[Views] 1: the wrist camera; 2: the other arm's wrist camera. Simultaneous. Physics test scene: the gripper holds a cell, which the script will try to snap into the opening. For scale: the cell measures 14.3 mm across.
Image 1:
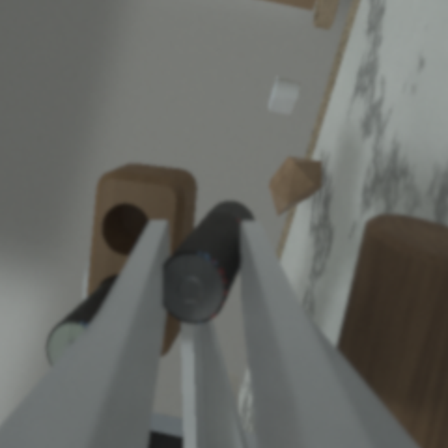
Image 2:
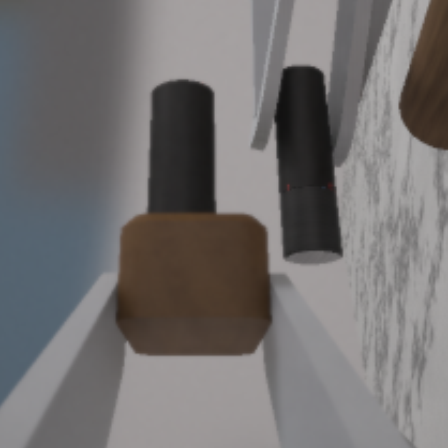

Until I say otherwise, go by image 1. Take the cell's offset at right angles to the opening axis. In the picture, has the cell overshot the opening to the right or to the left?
It has overshot to the right.
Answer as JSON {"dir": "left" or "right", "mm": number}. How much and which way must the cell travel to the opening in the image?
{"dir": "left", "mm": 32}
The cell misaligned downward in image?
No
